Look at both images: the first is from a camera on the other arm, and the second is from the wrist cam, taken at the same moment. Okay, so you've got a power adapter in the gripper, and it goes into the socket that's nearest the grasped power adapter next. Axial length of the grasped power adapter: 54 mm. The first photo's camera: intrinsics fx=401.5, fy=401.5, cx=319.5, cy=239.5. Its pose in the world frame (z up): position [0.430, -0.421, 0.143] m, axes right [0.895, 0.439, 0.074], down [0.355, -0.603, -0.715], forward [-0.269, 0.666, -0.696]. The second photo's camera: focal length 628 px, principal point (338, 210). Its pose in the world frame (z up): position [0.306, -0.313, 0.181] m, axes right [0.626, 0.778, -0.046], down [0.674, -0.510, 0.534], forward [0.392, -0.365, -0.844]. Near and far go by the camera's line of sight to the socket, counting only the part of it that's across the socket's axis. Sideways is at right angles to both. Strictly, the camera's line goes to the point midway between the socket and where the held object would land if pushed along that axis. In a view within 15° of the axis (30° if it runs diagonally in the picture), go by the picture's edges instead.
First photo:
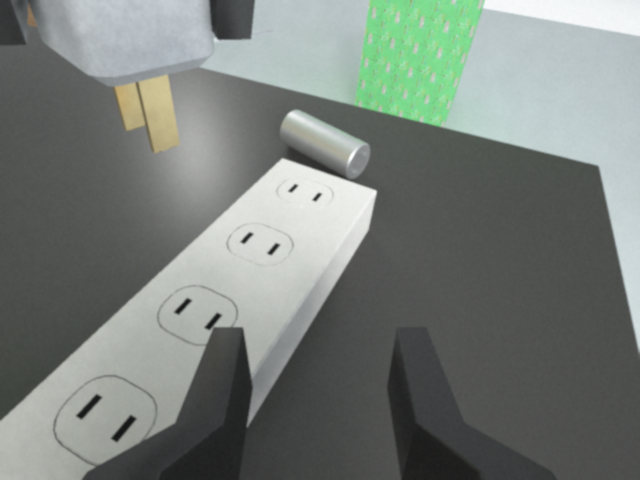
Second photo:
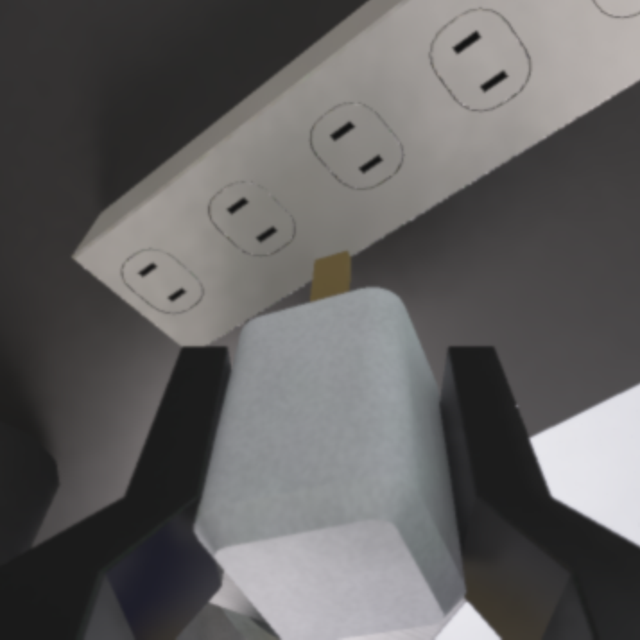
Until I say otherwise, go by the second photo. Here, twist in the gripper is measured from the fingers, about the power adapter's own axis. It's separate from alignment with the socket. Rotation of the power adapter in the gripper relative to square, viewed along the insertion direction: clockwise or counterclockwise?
Counterclockwise

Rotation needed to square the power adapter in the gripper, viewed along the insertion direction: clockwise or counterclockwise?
Clockwise

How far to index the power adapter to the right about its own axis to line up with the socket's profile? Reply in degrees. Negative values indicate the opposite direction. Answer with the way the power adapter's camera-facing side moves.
-18

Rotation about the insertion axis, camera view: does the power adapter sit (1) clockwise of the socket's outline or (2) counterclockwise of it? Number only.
1

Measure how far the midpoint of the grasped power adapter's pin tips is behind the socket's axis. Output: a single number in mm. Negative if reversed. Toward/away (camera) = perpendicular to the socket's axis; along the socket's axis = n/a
-5

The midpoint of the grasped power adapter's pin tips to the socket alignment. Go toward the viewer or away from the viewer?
away

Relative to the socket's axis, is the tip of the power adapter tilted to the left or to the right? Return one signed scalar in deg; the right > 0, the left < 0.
-1

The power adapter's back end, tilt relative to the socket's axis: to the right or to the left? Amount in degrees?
right, 1°

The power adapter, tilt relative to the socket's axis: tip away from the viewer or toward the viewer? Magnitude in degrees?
away, 1°

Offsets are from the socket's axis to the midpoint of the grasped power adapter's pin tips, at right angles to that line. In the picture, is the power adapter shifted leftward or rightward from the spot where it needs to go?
It's shifted leftward.

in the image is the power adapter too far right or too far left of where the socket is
too far left
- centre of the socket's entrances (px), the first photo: (198, 313)
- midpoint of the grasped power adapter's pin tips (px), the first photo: (151, 137)
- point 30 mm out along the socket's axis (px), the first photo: (183, 252)
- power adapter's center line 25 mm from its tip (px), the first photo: (125, 21)
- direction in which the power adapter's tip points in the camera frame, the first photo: [-0.08, 0.73, 0.68]
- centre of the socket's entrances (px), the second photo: (356, 148)
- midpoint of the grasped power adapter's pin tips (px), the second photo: (345, 283)
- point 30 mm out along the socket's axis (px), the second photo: (354, 205)
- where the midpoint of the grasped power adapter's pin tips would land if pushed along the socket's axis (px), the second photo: (353, 131)
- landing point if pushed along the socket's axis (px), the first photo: (192, 303)
